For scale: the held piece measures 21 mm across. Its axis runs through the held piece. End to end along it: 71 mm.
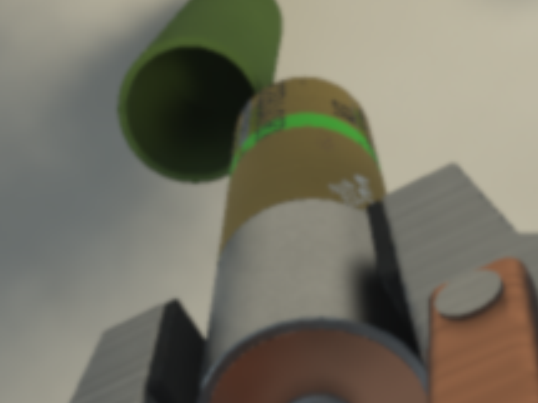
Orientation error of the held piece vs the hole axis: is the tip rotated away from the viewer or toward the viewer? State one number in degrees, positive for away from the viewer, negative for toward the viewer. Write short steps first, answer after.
If it were straight, the held piece would be seen about 17° from end-on
It's seen about 20° from end-on
Its back end leans 20 - 17 = 3° away from the viewer, so its tip points toward the viewer
So: -3

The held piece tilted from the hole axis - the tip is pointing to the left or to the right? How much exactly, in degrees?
Left, 2°

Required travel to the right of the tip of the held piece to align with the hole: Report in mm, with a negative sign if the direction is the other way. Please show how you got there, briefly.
Tip at (302, 141), hole at (192, 112)
Gap along the axis ≈ 6.7 mm
Pushed straight in, it lands at (303, 129)
Its miss has a component of 112.0 px to the right
Scale that way ≈ 6.18 px/mm
Offset = 112.0 / 6.18 = 18.1 mm
So: -18.1

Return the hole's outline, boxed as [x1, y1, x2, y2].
[126, 45, 258, 175]

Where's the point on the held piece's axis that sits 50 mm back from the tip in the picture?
(311, 305)

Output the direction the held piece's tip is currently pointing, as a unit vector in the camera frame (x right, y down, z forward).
[0.04, -0.43, 0.90]

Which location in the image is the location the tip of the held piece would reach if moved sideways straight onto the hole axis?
(186, 123)

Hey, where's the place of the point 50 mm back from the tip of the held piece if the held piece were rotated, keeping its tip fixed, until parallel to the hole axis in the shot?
(298, 280)
